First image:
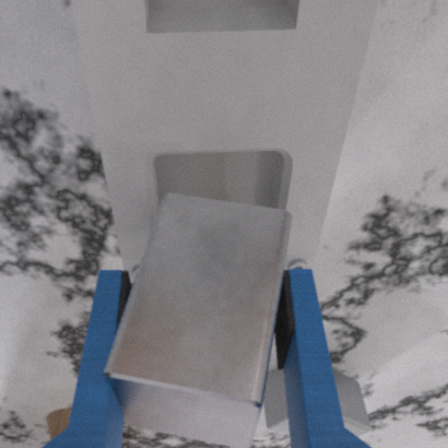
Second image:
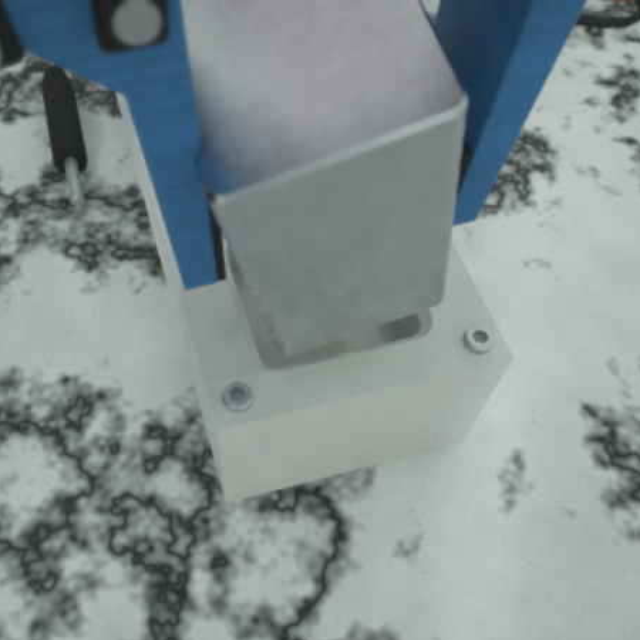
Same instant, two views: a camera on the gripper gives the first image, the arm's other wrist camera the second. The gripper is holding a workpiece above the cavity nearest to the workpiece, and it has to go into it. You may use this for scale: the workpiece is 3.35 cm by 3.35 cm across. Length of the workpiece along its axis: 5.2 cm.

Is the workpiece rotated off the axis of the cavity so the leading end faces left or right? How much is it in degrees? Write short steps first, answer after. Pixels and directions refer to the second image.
Leading end at (337,260)
50 mm back along its center line: (300,64)
If it were straight, that would be at (375,4)
The difference has a component of 65.9 px left
At about 7.64 px/mm, that's 65.9 / 7.64 = 8.6 mm
Its back end leans asin(8.6 / 50) = 10° that way, so its leading end points right
=> 10° right
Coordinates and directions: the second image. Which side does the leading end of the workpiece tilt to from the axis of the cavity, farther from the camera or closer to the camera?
Farther
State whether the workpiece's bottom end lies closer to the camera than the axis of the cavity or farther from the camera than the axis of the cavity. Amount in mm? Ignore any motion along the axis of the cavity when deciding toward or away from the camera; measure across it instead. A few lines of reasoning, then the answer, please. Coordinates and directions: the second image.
The second image: leading end at (337,260), cavity at (321,280)
The first image: leading end at (225,242), cavity at (218,211)
Let g be the gap along the axis, d the offset away from the second image's camera, and s the offset to the right in the second image
s ≈ 2.7 mm
In the second image it looks 4.4 mm out along the axis: 0.64 g + 0.77 d - 0.01 s = 4.4
In the first image it looks 8.6 mm out along the axis: 0.64 g - 0.67 d + 0.38 s = 8.6
Solving: g = 9.5 mm, d = -2.2 mm
=> 2.2 mm closer
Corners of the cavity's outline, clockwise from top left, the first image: (150,159), (287,154), (272,253), (161,257)
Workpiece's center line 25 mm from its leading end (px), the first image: (207,318)
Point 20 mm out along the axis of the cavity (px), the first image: (222,261)
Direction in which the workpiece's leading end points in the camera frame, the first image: [0.21, -0.85, 0.48]
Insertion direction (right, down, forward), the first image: [-0.04, -0.80, 0.60]
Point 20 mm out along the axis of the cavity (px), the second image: (329,211)
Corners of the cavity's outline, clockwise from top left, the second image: (221,237), (370,206), (428,328), (264,366)
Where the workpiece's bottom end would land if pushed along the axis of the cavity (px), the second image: (332,290)
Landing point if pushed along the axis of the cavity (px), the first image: (222,219)
